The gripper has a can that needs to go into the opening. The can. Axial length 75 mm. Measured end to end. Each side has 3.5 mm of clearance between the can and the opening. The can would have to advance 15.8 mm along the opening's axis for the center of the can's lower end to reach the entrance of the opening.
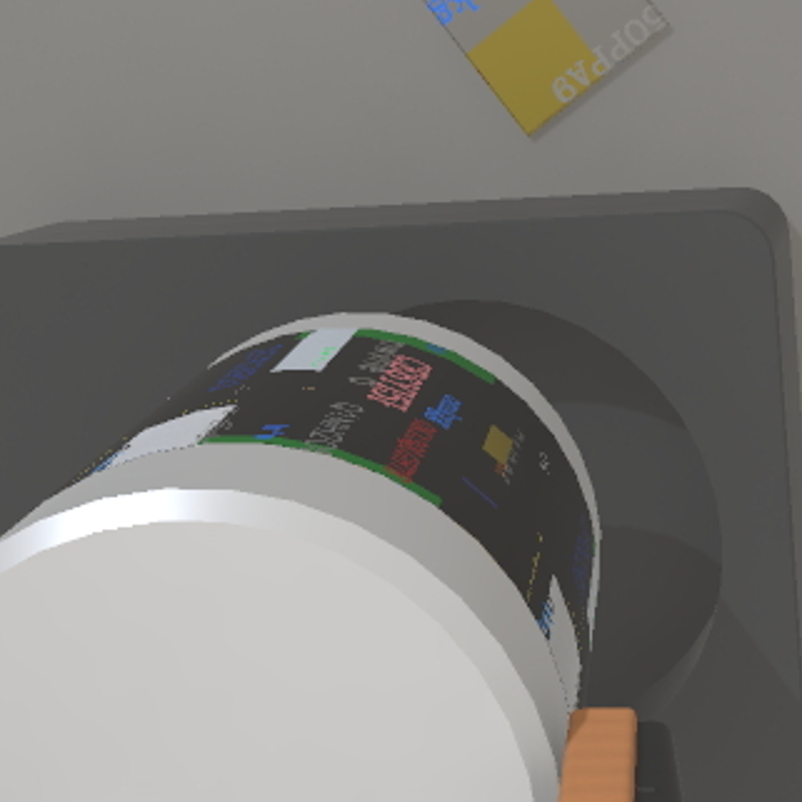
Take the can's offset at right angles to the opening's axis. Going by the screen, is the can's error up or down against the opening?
The error is up on the screen.

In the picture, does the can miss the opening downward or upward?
It misses upward in the picture.

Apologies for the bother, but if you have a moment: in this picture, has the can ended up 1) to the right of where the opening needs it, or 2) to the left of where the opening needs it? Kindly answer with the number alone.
2

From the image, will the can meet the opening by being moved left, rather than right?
No

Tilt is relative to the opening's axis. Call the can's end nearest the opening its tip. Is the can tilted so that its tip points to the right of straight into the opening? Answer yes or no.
no

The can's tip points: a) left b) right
a
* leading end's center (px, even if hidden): (365, 543)
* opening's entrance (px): (478, 543)
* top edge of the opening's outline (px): (476, 300)
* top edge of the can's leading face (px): (362, 325)
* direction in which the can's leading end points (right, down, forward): [-0.01, -0.06, 1.00]
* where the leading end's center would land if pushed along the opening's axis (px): (404, 503)
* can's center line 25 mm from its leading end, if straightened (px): (289, 618)
